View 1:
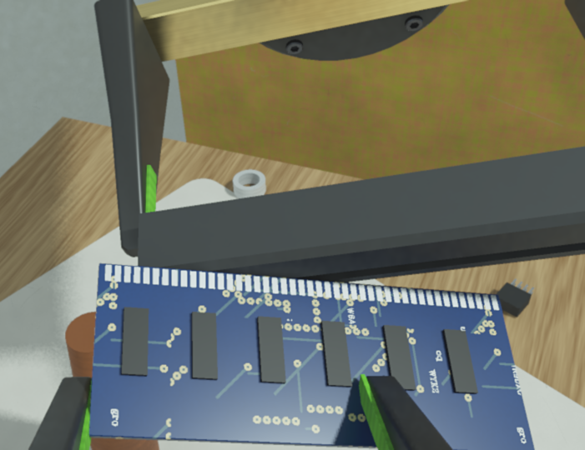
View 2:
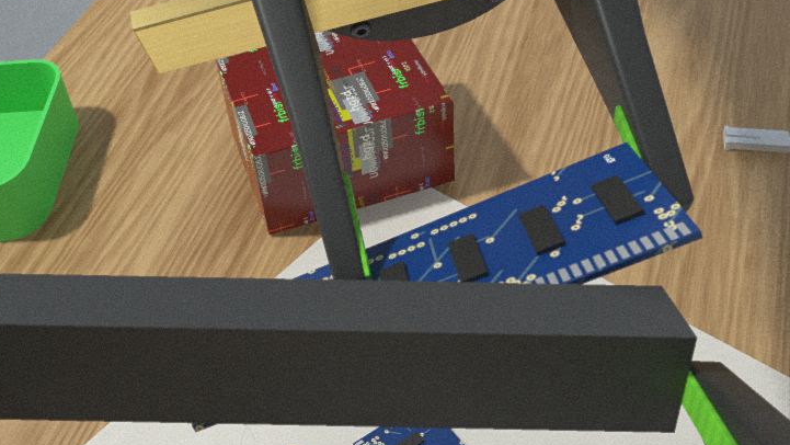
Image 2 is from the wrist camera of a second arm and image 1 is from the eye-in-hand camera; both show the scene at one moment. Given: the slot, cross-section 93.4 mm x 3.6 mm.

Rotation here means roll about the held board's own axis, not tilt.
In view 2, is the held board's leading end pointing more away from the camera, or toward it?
toward
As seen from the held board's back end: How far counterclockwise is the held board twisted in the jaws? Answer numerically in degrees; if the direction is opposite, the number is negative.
-10.6
